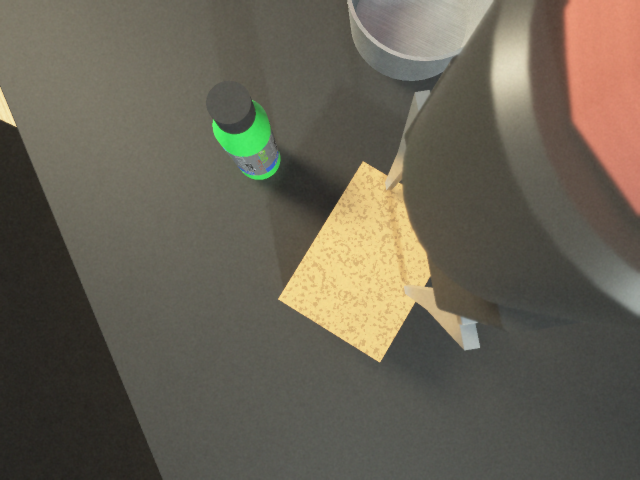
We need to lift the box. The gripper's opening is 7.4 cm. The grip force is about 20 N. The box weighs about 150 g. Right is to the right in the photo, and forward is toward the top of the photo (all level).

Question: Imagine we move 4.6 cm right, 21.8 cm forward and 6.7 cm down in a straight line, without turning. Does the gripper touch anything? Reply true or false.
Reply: true
